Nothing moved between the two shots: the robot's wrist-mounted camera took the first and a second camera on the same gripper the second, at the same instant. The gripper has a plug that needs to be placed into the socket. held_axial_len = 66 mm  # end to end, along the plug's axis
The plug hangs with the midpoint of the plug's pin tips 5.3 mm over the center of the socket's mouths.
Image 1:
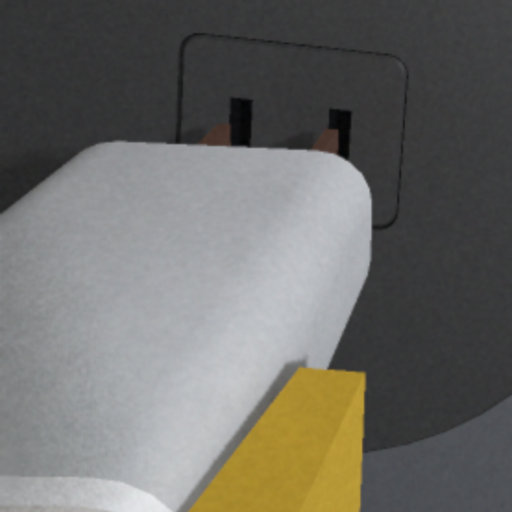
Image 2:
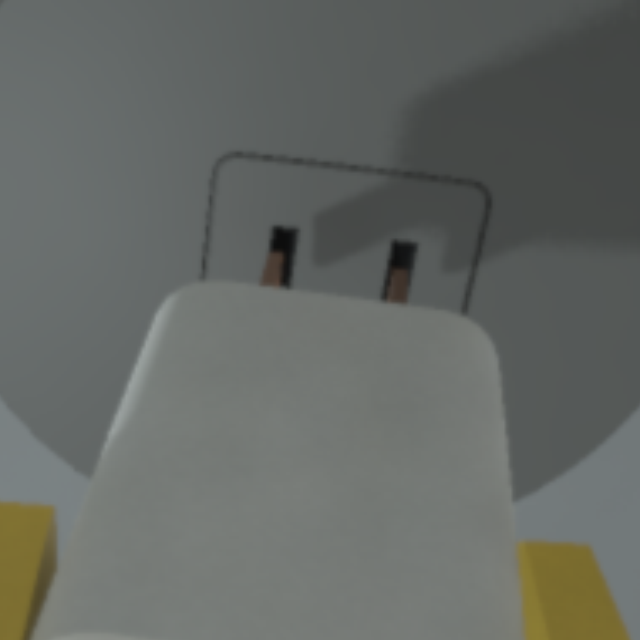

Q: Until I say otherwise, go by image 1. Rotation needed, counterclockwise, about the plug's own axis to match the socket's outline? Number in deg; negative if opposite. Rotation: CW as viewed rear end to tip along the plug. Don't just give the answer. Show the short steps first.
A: Across its tip, its midline runs from [218, 146] to [338, 152]
Matched to the socket, that would run from [219, 145] to [338, 153]
So it's rolled about 2° counterclockwise
So: -2

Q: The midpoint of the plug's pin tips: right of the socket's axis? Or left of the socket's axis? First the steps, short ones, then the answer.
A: Tip at [279, 149], socket at [289, 132]
Gap along the axis ≈ 5.3 mm
Pushed straight in, it lands at [296, 135]
Its miss has a component of 6.6 px right
Scale that way ≈ 7.77 px/mm
Offset = 6.6 / 7.77 = 0.8 mm
So: right

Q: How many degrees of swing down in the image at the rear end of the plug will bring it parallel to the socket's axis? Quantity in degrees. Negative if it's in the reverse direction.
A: -4

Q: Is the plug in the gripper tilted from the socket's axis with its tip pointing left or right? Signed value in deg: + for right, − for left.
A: -5
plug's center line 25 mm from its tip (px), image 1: [198, 251]
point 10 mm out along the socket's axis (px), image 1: [255, 160]
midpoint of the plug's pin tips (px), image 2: [334, 287]
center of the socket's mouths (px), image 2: [340, 265]
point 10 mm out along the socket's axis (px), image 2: [344, 313]
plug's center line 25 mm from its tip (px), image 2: [317, 413]
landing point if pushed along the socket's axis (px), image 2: [332, 262]

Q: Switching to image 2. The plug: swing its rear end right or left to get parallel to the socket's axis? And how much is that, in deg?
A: 5° right

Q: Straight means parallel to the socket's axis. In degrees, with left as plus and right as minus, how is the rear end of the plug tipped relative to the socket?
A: +5°
